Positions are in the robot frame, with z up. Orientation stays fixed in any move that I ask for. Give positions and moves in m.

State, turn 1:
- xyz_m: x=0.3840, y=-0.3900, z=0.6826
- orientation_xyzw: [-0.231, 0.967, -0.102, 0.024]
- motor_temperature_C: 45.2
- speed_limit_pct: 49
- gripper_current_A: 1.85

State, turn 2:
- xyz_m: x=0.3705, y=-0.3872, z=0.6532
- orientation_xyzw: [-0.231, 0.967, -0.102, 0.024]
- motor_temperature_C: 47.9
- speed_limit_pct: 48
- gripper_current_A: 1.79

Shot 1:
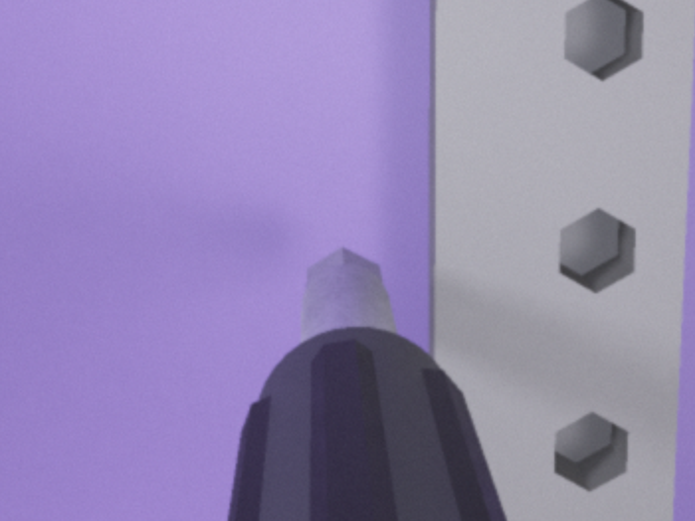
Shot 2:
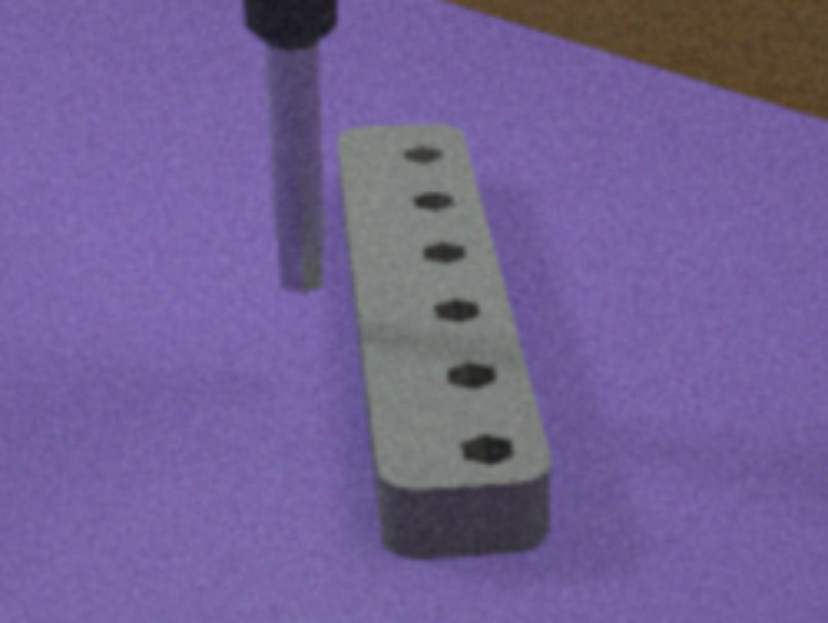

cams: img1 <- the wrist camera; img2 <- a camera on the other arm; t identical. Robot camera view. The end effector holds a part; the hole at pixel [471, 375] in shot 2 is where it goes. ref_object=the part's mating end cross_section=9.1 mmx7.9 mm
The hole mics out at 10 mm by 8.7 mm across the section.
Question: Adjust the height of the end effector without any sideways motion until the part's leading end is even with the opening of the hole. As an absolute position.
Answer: x=0.3705, y=-0.3872, z=0.6448
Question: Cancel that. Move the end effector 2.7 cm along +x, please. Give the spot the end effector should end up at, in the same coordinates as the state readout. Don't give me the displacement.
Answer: x=0.3975, y=-0.3872, z=0.6532
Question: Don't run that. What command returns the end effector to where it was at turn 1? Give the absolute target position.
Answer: x=0.3840, y=-0.3900, z=0.6826
